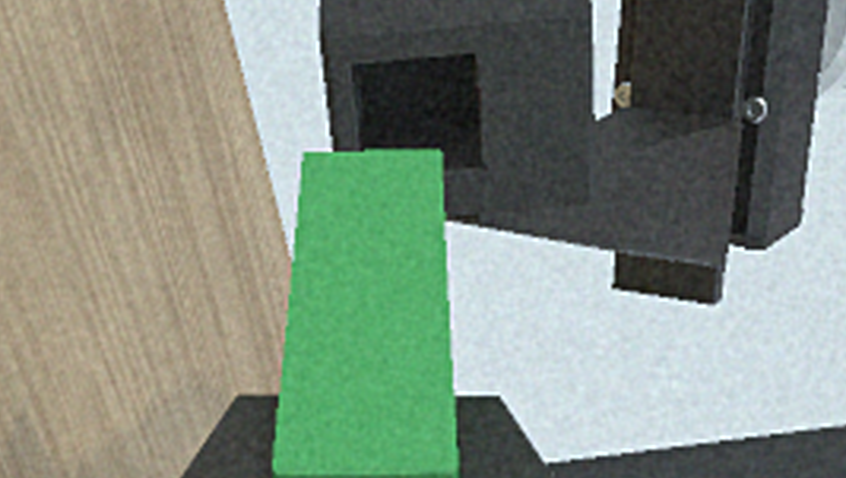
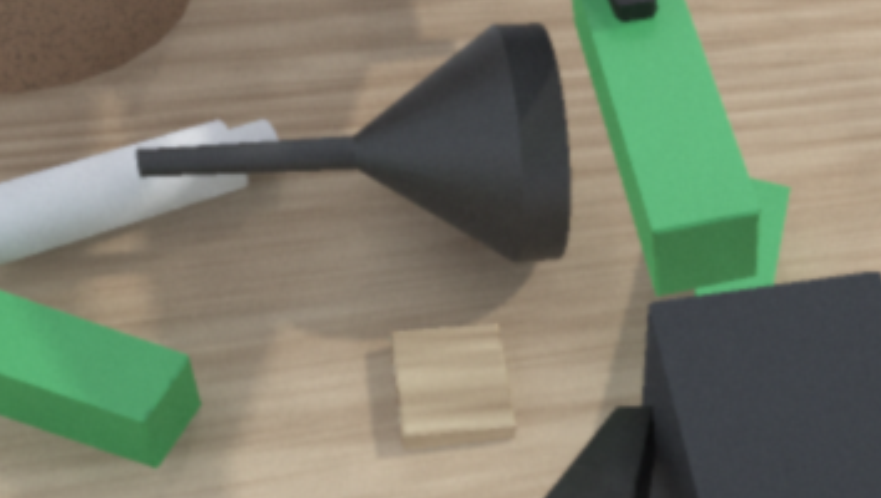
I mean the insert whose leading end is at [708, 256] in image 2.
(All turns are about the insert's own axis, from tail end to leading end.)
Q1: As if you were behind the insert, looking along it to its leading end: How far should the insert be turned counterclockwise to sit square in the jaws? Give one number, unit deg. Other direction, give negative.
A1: -1
